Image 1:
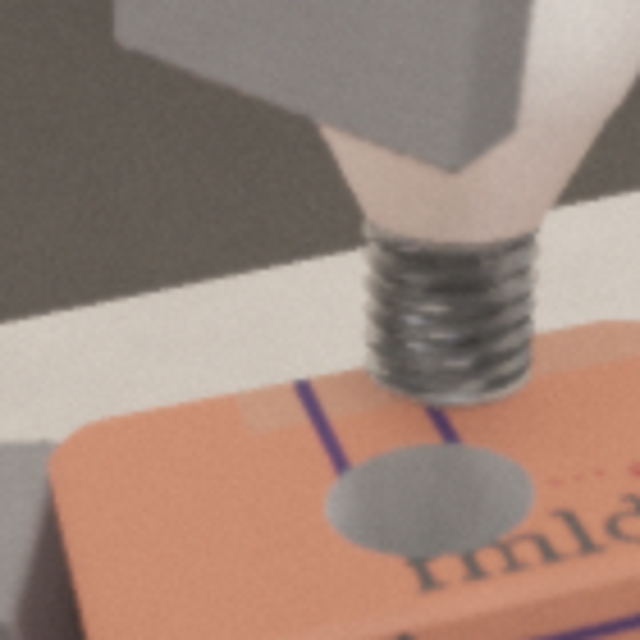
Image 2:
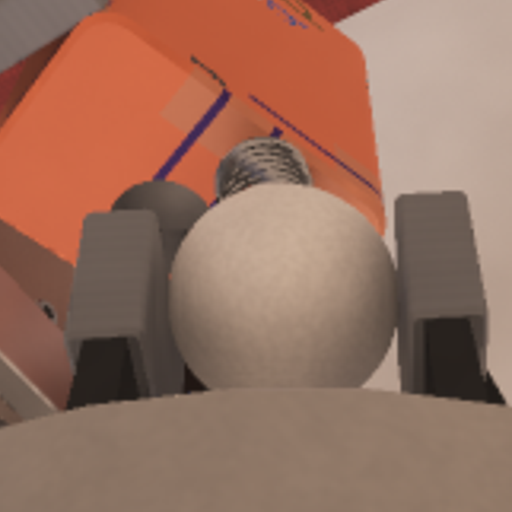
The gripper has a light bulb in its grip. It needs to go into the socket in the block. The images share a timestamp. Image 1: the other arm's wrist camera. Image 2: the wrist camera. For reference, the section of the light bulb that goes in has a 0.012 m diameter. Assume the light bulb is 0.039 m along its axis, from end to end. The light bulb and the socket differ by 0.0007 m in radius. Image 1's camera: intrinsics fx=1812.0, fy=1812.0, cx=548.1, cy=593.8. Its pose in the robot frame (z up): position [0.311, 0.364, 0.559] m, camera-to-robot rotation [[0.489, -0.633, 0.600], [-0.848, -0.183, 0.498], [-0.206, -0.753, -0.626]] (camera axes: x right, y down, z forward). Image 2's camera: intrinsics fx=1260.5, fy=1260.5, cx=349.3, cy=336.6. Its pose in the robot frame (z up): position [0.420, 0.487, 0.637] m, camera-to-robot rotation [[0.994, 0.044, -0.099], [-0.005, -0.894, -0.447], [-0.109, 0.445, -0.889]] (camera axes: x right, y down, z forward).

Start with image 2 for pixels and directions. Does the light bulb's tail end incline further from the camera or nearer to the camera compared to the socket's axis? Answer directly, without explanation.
further
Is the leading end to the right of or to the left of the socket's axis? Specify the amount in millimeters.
11.5 mm right
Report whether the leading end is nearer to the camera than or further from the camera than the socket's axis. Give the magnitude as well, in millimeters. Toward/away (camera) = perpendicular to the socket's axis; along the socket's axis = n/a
9.1 mm nearer
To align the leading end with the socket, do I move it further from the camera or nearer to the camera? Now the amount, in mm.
9.1 mm further
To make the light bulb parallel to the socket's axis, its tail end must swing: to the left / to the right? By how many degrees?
6 degrees left
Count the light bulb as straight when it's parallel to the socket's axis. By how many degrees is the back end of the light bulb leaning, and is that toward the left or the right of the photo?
6°, toward the right.
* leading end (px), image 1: [447, 374]
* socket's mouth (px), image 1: [430, 497]
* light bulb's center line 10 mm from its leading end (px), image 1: [452, 237]
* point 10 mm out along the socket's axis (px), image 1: [417, 357]
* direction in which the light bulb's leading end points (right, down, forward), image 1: [-0.06, 0.84, 0.53]
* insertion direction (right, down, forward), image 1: [0.04, 0.81, 0.58]
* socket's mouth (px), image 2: [161, 228]
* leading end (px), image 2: [262, 178]
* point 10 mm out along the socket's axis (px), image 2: [154, 268]
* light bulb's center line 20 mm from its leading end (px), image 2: [278, 266]
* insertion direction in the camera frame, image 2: [-0.04, -0.54, 0.84]
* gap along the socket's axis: 0.8 mm
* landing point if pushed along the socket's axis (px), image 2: [262, 175]
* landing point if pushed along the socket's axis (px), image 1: [448, 384]
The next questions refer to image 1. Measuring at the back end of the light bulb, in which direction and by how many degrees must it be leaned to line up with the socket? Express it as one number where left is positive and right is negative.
+6°
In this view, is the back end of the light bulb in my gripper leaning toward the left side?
No
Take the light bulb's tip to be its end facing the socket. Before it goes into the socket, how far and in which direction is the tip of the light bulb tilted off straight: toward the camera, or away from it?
3° toward the camera
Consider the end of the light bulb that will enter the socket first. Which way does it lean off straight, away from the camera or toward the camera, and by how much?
Toward the camera, 3°
